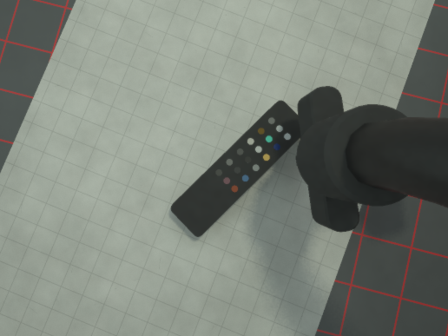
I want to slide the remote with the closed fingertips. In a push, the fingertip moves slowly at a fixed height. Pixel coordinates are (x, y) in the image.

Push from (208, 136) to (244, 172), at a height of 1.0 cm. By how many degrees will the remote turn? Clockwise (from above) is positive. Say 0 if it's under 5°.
0
